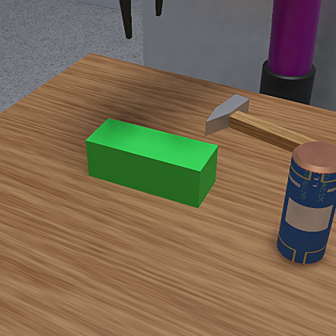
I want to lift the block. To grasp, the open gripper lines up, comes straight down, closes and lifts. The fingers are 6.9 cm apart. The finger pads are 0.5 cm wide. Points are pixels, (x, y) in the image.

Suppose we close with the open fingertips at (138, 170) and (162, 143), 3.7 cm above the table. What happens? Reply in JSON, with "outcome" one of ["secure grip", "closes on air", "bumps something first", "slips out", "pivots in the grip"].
{"outcome": "secure grip"}
